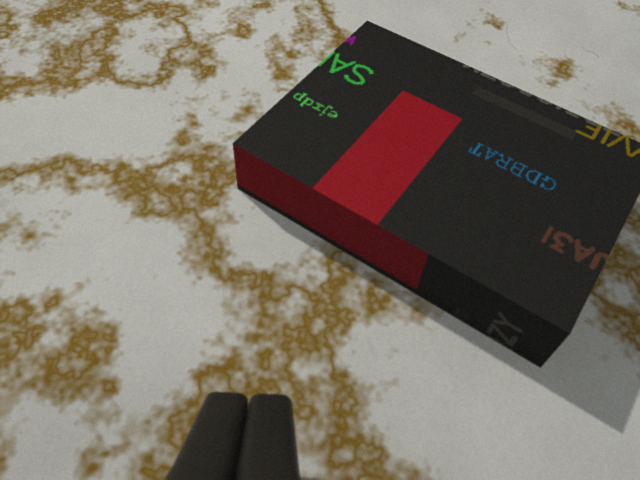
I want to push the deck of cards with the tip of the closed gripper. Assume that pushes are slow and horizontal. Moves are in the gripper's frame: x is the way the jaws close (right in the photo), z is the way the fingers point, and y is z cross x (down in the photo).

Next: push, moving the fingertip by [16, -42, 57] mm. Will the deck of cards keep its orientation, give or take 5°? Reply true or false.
false
